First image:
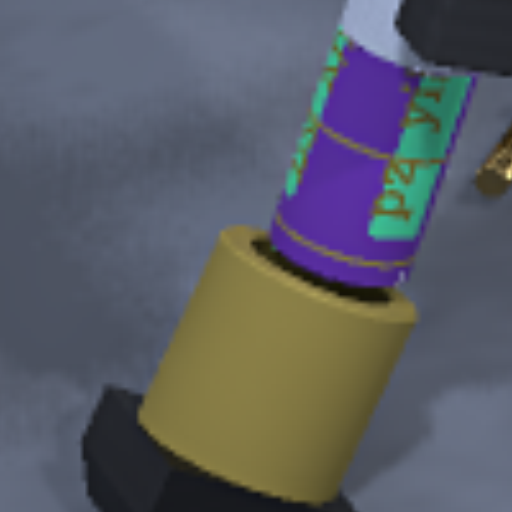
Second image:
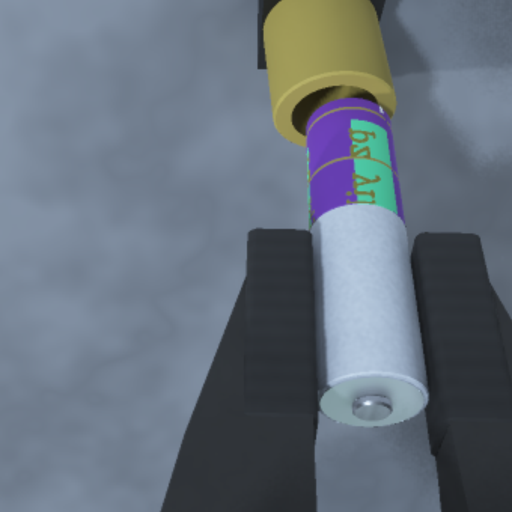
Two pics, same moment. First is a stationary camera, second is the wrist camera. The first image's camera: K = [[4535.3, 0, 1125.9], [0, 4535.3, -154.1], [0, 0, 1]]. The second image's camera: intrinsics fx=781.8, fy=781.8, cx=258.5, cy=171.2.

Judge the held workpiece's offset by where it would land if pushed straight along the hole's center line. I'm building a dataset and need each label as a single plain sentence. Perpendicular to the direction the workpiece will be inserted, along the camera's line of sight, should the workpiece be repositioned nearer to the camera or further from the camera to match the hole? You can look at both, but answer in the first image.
It should be repositioned nearer to the camera.
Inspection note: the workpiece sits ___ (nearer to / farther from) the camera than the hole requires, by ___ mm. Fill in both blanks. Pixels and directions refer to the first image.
Farther from, 3 mm
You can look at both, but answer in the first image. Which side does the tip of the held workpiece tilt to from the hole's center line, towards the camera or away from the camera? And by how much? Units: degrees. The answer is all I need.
Away, 10 deg
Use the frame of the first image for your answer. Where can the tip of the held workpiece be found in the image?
[338, 256]
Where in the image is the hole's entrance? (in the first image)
[321, 271]
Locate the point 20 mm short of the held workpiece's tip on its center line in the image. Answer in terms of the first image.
[401, 73]
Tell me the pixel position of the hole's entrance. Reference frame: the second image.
[335, 114]
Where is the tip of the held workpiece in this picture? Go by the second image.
[348, 128]
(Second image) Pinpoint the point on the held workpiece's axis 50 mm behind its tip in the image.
[371, 403]
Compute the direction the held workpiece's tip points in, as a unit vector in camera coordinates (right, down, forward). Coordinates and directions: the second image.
[0.02, -0.72, 0.69]
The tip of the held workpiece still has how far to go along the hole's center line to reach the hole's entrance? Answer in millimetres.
1 mm
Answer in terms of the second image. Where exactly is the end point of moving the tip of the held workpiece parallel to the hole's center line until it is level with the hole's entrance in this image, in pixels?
[347, 121]
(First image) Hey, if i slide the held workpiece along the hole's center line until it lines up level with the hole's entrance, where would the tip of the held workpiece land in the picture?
[332, 269]
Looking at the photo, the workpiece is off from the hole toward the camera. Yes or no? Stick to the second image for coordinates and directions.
No
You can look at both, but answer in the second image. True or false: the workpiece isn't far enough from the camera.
False
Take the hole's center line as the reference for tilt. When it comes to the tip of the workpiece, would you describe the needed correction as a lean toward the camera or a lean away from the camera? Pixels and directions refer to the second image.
Toward
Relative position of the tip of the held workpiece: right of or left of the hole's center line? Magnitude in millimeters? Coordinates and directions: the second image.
Right, 2 mm
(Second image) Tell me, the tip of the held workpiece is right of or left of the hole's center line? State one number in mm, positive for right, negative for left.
2
